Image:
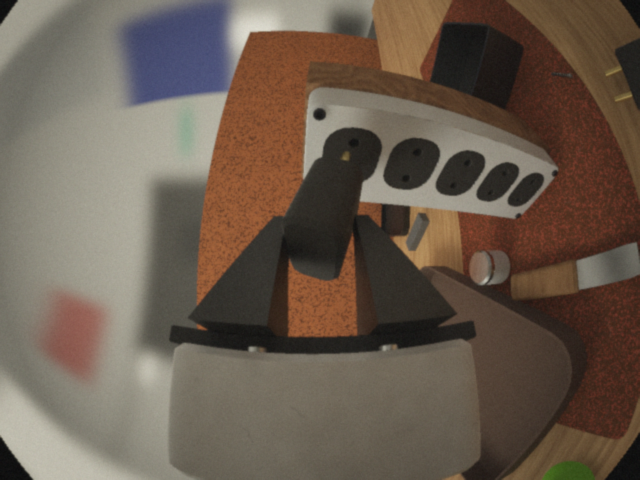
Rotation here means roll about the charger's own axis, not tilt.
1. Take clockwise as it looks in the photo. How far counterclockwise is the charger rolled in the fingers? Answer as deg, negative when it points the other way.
0

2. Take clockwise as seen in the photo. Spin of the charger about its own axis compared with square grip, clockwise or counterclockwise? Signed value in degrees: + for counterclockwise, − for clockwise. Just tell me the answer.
0

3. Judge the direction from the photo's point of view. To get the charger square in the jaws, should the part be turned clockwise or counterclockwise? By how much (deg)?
0 degrees

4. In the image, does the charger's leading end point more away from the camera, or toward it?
away
